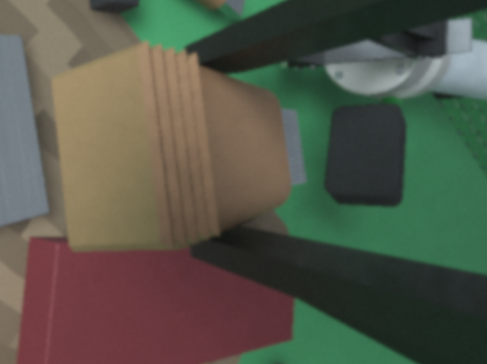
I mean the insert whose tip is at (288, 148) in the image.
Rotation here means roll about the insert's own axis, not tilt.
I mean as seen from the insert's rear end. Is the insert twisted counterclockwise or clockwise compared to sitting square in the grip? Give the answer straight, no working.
Counterclockwise

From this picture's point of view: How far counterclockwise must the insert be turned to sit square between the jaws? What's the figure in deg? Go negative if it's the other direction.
-7

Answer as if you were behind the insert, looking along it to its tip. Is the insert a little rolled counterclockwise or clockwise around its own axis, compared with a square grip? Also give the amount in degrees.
7° counterclockwise
